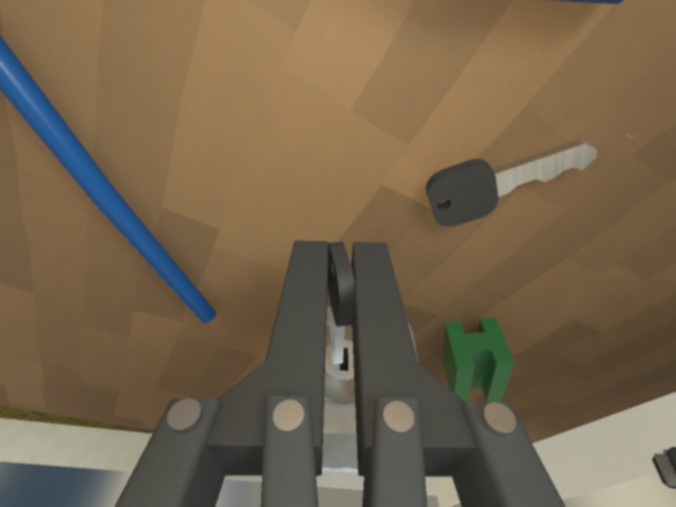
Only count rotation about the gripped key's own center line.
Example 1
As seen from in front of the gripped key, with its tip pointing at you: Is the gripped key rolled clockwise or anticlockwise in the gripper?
Clockwise

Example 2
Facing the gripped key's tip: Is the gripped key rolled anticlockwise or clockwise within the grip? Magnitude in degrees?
10° clockwise
